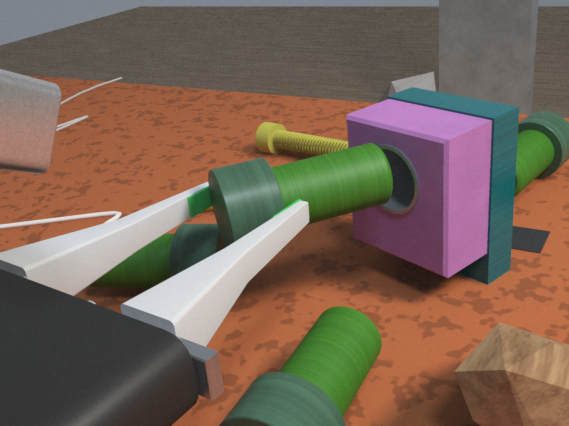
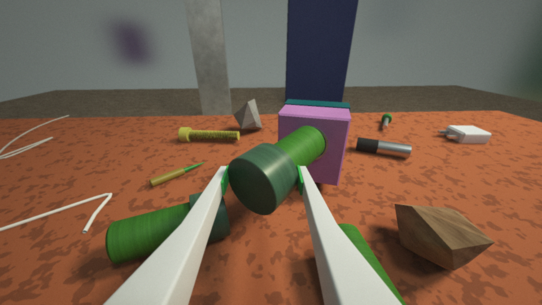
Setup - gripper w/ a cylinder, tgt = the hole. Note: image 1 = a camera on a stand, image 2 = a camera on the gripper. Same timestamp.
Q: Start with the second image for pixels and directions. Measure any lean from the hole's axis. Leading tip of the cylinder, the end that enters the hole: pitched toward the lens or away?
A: Toward the lens
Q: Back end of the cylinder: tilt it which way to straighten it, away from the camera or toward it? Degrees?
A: Toward the camera, 5°
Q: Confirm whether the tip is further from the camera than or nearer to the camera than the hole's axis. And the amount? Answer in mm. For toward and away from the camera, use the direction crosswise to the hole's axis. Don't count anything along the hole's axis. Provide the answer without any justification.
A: 7 mm nearer
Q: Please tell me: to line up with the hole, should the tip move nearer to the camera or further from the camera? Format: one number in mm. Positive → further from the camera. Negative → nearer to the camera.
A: 7
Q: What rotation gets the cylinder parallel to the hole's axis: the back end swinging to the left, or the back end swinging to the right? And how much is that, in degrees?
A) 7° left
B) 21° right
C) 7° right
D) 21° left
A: B
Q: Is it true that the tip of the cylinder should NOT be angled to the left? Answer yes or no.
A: no
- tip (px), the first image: [380, 172]
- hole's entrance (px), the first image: [389, 180]
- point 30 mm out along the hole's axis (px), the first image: [345, 200]
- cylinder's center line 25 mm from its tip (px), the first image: [332, 185]
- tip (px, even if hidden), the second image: [310, 141]
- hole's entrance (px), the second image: [308, 144]
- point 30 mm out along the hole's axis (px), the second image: [304, 159]
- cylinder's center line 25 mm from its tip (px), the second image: [295, 152]
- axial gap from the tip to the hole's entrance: 8 mm
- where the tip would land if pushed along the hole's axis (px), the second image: [310, 137]
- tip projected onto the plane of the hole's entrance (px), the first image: [391, 167]
